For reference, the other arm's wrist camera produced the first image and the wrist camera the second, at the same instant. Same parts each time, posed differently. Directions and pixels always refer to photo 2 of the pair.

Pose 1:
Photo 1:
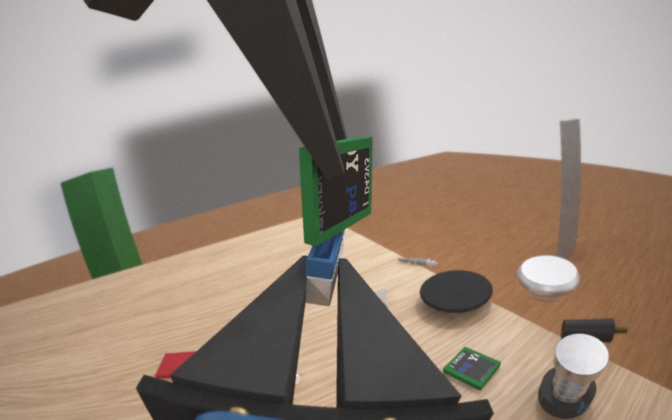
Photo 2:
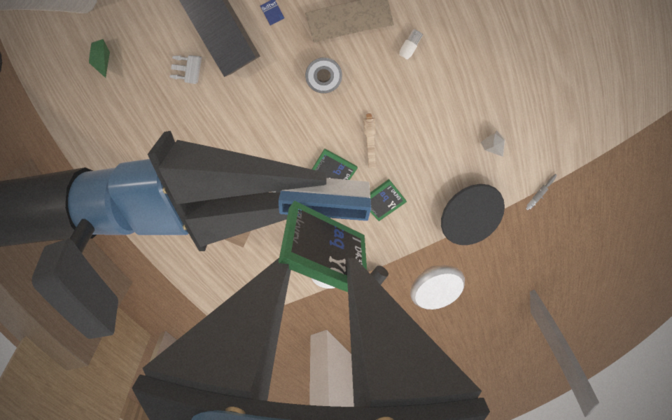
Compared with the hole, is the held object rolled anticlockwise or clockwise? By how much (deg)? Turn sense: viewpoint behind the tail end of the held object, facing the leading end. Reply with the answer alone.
28° clockwise
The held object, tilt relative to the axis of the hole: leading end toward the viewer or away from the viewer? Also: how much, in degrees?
5° away
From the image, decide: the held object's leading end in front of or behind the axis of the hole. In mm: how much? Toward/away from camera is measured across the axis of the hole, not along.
5.3 mm behind
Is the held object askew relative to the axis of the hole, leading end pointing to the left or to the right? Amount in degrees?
1° left
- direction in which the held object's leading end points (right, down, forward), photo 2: [0.02, -0.64, 0.77]

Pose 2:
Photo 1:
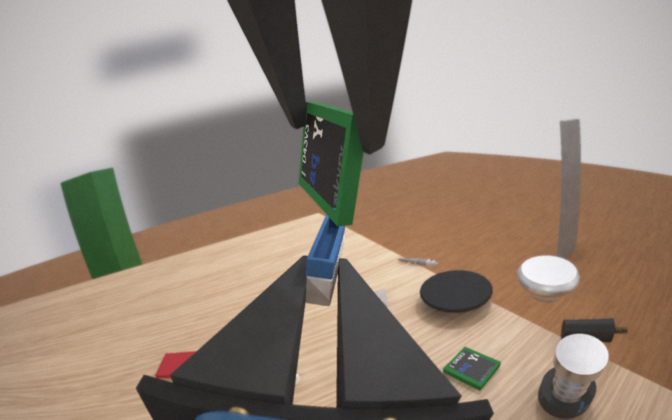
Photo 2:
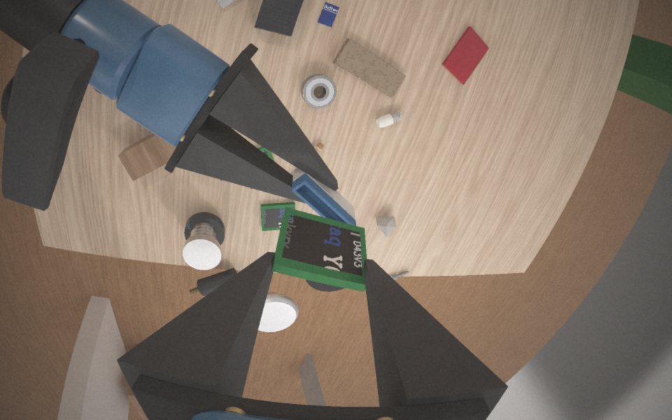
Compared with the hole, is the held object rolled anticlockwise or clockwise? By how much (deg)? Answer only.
32° anticlockwise
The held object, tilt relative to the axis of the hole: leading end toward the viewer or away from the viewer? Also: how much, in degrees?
0°
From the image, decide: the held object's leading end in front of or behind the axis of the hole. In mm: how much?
7.3 mm in front
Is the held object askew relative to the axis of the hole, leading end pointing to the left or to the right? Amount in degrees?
3° right
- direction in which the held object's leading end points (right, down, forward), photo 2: [0.02, -0.64, 0.77]
